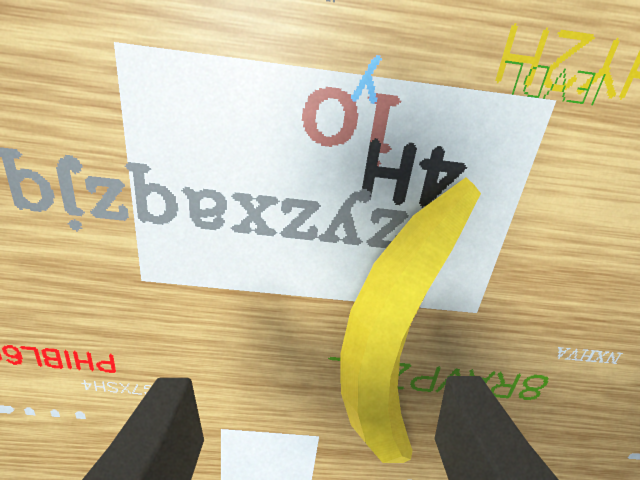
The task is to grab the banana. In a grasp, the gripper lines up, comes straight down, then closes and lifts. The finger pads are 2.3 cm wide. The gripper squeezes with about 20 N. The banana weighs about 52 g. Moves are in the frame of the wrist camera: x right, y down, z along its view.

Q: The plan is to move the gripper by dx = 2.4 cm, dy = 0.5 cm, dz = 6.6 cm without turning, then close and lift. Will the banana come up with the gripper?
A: Yes
